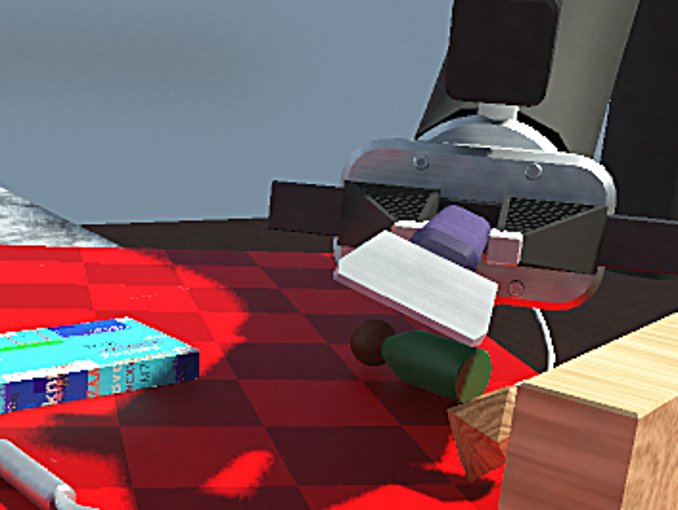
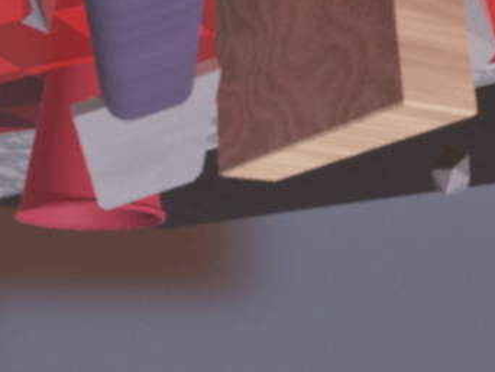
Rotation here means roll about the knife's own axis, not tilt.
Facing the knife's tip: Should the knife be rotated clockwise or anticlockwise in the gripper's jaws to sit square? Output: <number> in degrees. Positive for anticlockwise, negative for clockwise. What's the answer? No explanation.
+19

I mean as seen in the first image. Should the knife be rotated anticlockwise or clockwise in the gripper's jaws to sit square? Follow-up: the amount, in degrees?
19° anticlockwise

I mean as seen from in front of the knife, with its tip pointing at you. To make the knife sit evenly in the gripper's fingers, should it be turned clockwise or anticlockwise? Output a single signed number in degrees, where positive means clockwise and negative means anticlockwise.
-19
